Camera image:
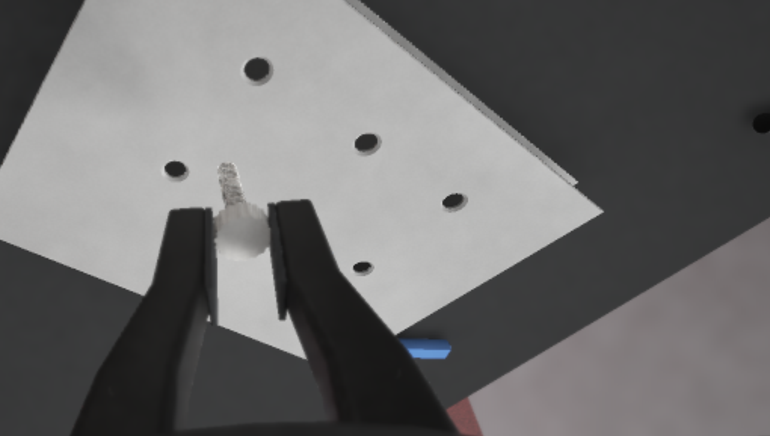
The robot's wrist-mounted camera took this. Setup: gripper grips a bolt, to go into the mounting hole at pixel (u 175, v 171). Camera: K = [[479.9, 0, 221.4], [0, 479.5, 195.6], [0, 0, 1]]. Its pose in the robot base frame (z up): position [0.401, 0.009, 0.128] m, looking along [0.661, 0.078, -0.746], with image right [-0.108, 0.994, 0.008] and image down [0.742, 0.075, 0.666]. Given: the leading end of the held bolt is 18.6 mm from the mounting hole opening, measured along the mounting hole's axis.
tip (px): x=227, y=169
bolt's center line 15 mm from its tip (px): x=235, y=206
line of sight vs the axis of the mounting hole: 39°
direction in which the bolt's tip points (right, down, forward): [-0.12, -0.59, 0.80]
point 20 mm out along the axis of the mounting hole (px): x=170, y=218
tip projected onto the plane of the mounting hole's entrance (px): x=225, y=127

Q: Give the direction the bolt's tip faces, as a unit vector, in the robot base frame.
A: [0.11, -0.10, -0.99]

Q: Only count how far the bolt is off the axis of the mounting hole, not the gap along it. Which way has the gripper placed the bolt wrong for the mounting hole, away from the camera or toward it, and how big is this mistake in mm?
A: Toward the camera, 16.3 mm.

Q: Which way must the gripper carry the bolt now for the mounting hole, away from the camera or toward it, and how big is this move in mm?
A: Away from the camera, 16.3 mm.

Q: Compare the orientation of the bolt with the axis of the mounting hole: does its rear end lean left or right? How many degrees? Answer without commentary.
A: right, 6°

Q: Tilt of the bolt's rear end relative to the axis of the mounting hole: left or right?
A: right

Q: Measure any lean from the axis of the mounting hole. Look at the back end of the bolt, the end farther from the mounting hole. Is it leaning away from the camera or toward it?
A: Toward it

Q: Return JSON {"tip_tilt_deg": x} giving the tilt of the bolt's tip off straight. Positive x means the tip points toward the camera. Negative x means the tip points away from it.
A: {"tip_tilt_deg": -6}

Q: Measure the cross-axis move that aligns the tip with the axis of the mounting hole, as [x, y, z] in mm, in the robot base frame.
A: [16.9, -13.3, 0.0]

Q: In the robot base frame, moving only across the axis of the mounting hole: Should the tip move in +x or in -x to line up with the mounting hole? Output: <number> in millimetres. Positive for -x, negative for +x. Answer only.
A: -16.9

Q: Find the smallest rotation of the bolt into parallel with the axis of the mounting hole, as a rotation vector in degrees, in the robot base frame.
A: [6, 6, 0]
